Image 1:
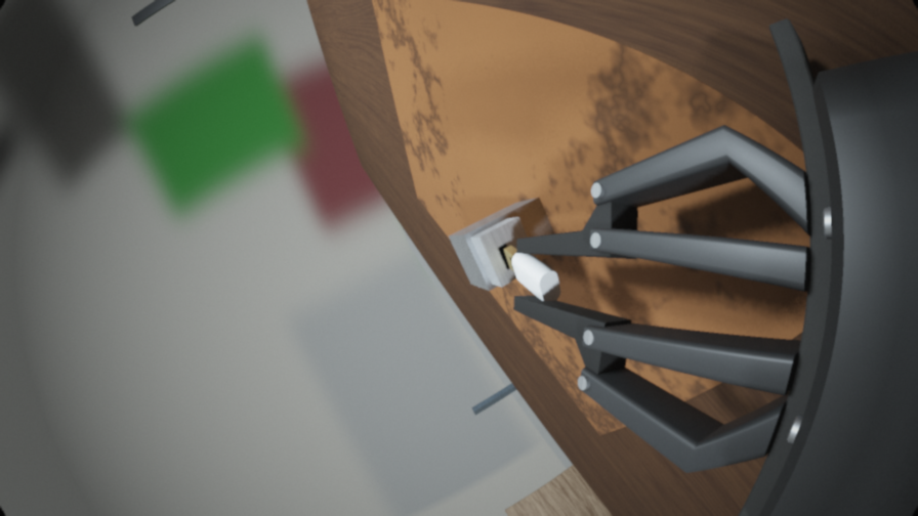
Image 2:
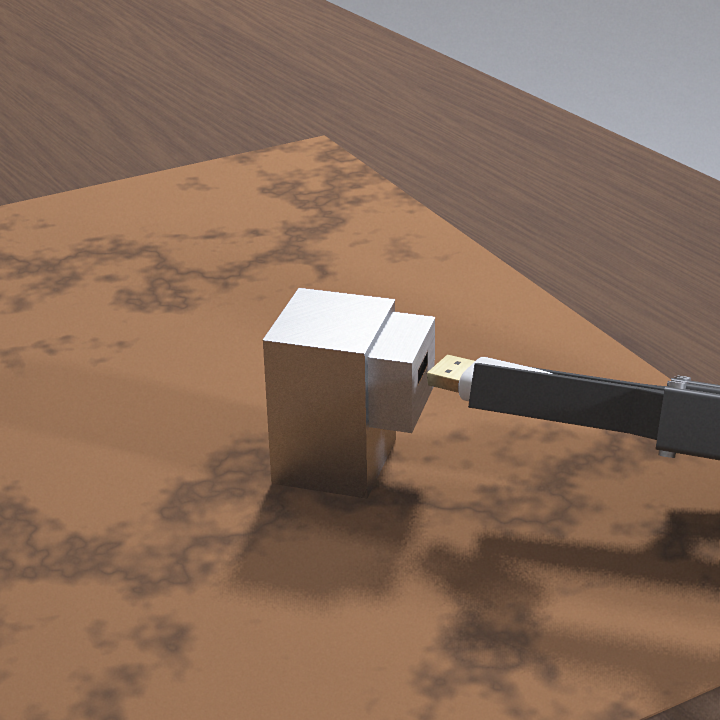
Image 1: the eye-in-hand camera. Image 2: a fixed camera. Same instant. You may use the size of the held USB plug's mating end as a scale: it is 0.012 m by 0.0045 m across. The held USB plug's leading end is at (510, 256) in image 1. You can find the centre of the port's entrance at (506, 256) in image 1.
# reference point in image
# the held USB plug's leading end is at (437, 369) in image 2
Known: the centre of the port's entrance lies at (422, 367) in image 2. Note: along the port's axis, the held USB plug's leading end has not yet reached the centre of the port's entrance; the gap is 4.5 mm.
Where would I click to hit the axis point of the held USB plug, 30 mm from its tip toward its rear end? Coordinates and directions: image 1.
(543, 282)

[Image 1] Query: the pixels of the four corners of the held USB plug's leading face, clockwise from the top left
(503, 248), (511, 244), (517, 264), (509, 268)

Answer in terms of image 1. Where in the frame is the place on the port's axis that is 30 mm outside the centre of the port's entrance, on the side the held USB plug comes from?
(536, 259)

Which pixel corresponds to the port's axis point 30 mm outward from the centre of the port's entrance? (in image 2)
(521, 380)

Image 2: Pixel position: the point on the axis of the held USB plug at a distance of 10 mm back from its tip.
(466, 376)

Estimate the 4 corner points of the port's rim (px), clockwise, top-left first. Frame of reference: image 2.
(427, 350), (427, 364), (417, 385), (417, 371)

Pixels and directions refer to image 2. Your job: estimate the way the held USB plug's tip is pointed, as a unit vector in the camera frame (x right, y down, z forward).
[-0.82, -0.20, 0.54]

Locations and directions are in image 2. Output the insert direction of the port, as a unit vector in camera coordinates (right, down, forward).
[-0.96, -0.13, 0.25]

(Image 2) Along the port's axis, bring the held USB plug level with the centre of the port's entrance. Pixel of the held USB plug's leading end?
(422, 367)

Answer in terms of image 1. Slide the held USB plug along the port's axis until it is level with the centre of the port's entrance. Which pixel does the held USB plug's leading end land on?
(506, 256)

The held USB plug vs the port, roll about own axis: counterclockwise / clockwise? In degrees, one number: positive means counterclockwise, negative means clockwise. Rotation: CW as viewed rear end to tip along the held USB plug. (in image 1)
+1

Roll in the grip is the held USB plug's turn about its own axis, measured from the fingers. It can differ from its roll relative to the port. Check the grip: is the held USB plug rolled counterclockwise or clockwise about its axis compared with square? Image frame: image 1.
counterclockwise

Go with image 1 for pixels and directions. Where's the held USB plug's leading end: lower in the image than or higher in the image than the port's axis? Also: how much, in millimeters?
0 mm

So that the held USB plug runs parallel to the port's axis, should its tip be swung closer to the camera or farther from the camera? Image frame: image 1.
farther

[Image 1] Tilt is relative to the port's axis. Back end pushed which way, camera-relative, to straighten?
Toward the camera.

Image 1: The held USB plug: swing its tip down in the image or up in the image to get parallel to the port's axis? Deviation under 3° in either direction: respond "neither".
down
